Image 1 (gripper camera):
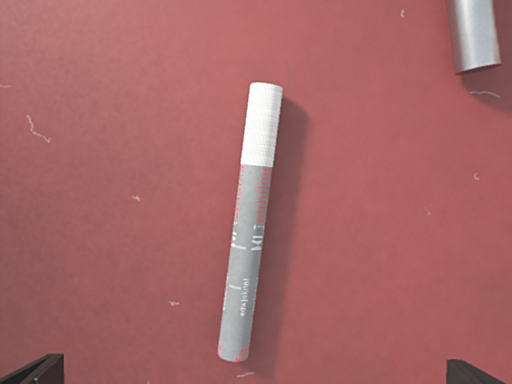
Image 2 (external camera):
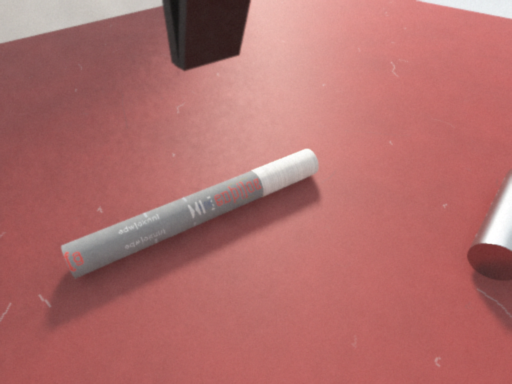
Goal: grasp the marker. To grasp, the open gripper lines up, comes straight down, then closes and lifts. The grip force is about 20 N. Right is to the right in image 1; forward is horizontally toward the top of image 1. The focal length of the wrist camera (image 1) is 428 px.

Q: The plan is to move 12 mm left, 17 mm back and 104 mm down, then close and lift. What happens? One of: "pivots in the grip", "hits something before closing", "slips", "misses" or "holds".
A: holds

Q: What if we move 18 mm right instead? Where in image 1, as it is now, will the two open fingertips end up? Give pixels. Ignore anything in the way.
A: (130, 374) and (511, 380)

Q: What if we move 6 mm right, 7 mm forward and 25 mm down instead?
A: (115, 317) and (431, 322)

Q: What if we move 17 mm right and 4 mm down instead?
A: (128, 368) and (498, 374)
